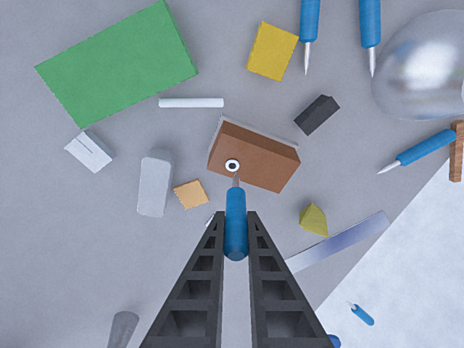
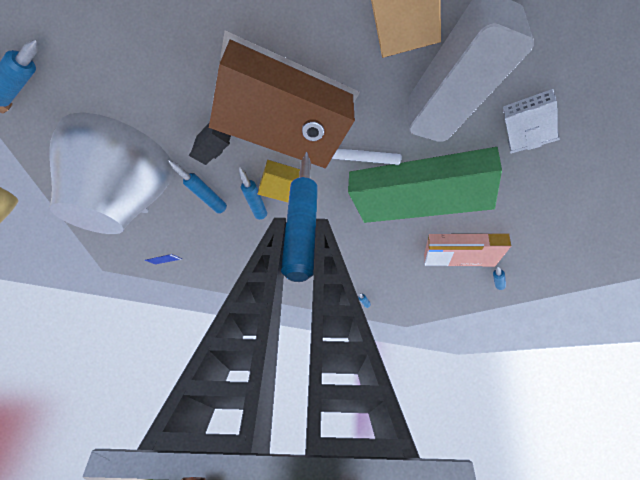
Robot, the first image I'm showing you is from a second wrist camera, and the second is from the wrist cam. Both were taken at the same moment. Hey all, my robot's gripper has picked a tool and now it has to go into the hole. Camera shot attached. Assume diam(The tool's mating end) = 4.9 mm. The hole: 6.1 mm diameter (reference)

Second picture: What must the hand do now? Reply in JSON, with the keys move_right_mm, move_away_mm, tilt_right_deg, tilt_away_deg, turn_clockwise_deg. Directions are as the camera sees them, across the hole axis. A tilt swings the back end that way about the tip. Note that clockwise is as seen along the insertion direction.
{"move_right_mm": 2.4, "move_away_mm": -2.7, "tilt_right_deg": 0, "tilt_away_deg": 0, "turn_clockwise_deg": 0}
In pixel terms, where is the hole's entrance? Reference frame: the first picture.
[232, 166]
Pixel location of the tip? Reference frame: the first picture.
[235, 172]
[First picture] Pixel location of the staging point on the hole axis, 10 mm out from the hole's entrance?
[232, 174]
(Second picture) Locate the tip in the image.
[306, 152]
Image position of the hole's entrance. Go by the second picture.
[312, 132]
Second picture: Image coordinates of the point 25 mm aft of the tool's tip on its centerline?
[303, 191]
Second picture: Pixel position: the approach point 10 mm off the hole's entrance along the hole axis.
[312, 145]
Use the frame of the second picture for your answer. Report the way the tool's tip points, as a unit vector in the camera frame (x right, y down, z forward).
[0.03, -0.82, 0.57]
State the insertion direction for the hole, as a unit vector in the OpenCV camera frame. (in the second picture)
[0.03, -0.82, 0.57]
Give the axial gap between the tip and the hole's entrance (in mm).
11.8
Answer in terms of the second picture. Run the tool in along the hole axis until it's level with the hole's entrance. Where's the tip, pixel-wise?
[307, 136]
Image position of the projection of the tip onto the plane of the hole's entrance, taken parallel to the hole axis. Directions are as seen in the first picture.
[235, 163]
